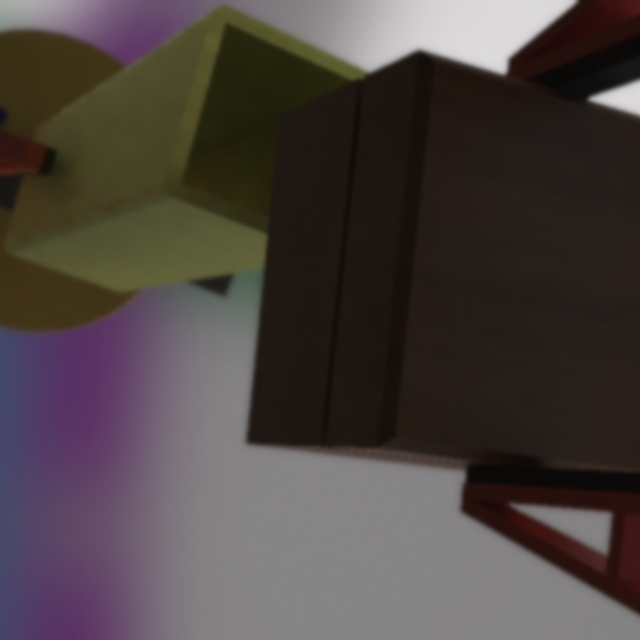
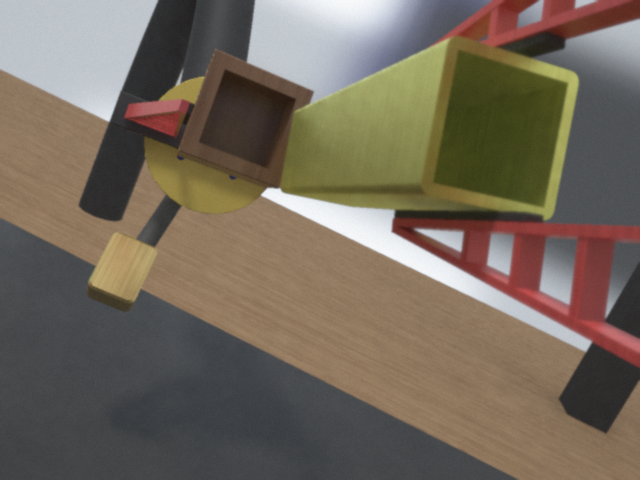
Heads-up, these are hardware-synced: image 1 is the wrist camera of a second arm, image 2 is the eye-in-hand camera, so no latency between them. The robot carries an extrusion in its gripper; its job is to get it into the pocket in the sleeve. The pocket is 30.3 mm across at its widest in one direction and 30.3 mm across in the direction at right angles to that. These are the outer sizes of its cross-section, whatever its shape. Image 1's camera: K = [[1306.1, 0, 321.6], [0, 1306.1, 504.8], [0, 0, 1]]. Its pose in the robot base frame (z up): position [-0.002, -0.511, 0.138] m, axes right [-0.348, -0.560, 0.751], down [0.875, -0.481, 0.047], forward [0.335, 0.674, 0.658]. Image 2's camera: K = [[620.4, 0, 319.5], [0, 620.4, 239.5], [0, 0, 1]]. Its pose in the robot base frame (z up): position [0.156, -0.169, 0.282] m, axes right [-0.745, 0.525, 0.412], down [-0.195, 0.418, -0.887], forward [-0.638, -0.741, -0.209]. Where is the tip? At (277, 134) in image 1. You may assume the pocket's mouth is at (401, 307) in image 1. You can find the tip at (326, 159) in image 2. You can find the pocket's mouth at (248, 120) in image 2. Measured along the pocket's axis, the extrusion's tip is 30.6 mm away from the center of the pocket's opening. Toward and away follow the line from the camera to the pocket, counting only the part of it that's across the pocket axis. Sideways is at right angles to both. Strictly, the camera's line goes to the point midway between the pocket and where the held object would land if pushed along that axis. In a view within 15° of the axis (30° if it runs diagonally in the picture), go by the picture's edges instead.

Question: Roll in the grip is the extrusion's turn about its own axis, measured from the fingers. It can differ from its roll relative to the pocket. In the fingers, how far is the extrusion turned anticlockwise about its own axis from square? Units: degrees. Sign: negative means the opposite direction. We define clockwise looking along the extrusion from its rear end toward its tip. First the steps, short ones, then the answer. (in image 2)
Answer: Across its tip, its midline runs from (318, 200) to (334, 118)
Square in the fingers, that would run from (320, 200) to (332, 117)
So it's rolled about 3° clockwise
Answer: -3
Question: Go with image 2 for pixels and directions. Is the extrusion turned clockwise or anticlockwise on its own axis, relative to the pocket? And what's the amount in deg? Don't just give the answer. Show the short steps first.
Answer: Across its tip, its midline runs from (318, 200) to (334, 118)
Matched to the pocket, that would run from (312, 198) to (340, 120)
So it's rolled about 9° anticlockwise
Answer: 9 degrees anticlockwise
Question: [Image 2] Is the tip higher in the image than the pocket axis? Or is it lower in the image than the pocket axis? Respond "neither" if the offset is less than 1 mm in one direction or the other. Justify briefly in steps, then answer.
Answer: Tip at (326, 159), pocket at (248, 120)
Gap along the axis ≈ 30.6 mm
Pushed straight in, it lands at (306, 162)
Its miss has a component of 41.3 px toward the bottom of the picture
Scale that way ≈ 2.52 px/mm
Offset = 41.3 / 2.52 = 16.4 mm
Answer: lower
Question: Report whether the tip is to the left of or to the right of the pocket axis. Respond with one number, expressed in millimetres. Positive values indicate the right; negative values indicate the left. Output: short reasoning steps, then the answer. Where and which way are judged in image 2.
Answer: Tip at (326, 159), pocket at (248, 120)
Gap along the axis ≈ 30.6 mm
Pushed straight in, it lands at (306, 162)
Its miss has a component of 58.1 px to the right
Scale that way ≈ 2.46 px/mm
Offset = 58.1 / 2.46 = 23.6 mm
Answer: 23.6
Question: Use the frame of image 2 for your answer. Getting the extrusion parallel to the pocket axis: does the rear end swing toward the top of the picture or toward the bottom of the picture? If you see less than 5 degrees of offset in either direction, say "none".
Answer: none
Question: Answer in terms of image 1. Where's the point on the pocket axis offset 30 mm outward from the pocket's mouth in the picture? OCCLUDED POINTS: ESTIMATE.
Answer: (301, 322)
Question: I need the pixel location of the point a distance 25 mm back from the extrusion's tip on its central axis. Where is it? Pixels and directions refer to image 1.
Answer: (218, 157)
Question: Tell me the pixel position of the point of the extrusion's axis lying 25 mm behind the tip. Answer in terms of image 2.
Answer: (350, 155)
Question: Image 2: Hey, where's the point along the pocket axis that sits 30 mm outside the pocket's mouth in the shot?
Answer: (260, 111)
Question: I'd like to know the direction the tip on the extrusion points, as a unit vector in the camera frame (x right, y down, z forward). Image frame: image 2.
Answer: [-0.30, -0.07, 0.95]
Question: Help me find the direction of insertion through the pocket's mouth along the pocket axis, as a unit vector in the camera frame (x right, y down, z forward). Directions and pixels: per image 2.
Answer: [-0.25, -0.08, 0.96]
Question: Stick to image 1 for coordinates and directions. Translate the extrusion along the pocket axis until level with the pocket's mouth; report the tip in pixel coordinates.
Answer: (377, 88)
